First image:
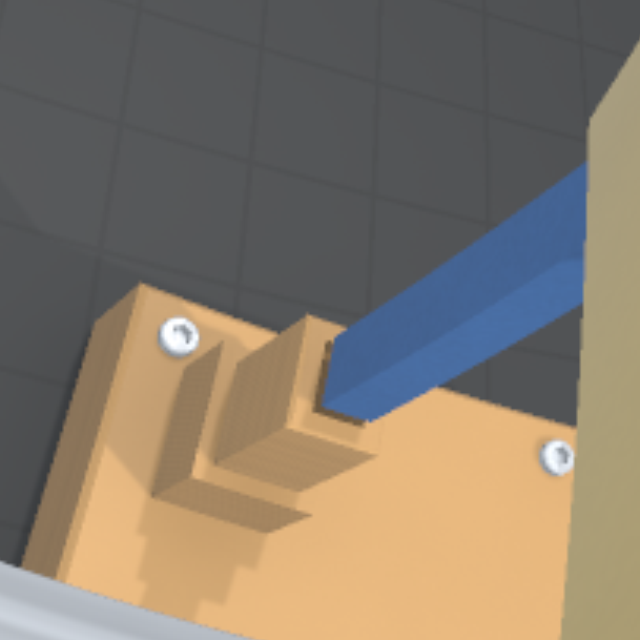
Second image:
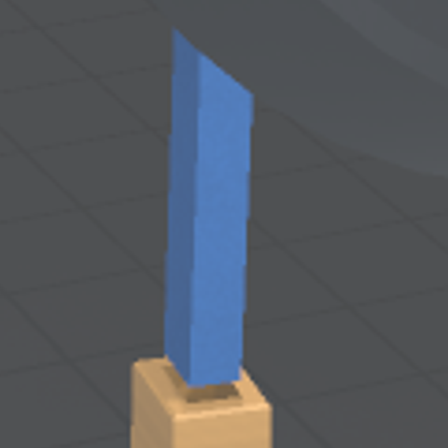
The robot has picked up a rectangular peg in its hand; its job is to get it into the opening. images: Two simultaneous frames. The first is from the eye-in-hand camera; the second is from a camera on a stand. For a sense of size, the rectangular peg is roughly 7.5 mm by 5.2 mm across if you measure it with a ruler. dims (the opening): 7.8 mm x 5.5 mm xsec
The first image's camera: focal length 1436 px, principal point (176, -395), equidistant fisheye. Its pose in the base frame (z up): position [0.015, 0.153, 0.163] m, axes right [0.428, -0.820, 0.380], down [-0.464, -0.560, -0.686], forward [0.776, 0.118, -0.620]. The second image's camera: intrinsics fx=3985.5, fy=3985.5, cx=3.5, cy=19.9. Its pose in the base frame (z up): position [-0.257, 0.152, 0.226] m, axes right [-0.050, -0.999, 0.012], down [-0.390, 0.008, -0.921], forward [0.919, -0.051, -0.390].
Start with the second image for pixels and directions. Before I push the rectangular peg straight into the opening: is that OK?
Yes. It's lined up and straight, so slide it straight in.
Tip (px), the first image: (352, 379)
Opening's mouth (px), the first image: (344, 383)
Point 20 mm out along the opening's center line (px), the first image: (457, 316)
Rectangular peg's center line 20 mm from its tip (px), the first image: (467, 309)
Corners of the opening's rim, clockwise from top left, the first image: (326, 339), (376, 356), (363, 428), (312, 411)
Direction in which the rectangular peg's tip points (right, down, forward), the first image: [-0.38, 0.69, 0.62]
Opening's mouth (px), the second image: (201, 381)
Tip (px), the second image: (202, 366)
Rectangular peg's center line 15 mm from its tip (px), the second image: (207, 225)
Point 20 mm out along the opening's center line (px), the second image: (208, 193)
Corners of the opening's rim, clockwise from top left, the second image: (161, 366), (215, 359), (242, 396), (187, 403)
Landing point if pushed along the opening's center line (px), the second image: (201, 382)
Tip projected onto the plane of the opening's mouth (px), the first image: (344, 384)
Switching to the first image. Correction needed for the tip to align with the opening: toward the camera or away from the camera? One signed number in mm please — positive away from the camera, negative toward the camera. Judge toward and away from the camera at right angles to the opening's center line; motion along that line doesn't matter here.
0
